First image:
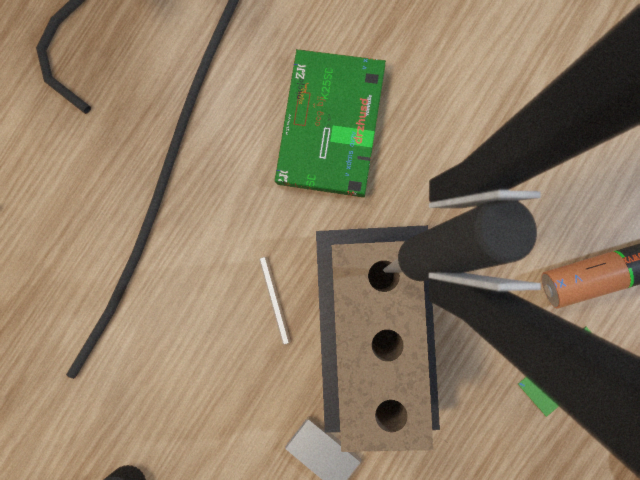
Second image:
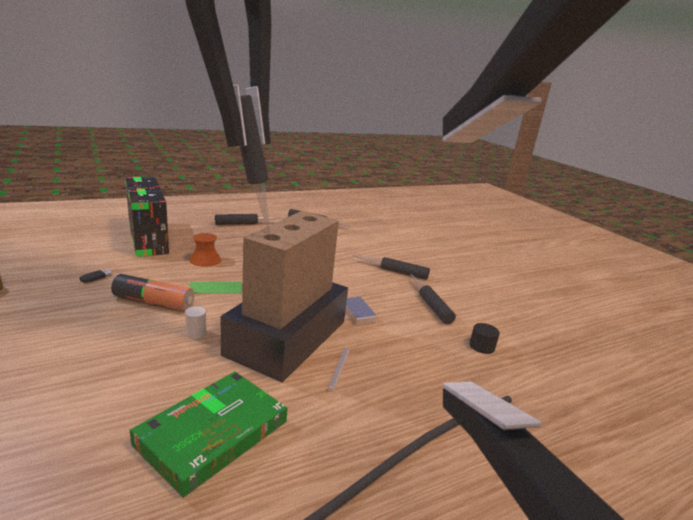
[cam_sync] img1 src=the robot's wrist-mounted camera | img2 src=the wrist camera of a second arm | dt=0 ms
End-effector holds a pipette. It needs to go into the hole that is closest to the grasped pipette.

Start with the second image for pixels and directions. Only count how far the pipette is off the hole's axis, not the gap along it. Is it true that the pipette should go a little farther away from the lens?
Yes

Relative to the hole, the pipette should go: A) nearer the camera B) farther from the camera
B

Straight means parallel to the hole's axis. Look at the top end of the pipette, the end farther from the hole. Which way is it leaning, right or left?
Left

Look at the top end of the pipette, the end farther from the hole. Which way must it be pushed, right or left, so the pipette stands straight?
Right

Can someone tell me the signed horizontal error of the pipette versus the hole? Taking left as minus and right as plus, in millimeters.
-2 mm

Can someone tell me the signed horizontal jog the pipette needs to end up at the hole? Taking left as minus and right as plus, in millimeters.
+2 mm

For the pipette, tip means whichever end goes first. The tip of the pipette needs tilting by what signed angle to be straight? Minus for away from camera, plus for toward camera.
-4.0°

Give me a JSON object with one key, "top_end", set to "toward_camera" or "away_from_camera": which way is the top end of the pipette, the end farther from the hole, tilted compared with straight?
{"top_end": "away_from_camera"}

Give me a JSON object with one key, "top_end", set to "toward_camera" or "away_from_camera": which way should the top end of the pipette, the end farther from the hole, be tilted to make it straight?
{"top_end": "toward_camera"}
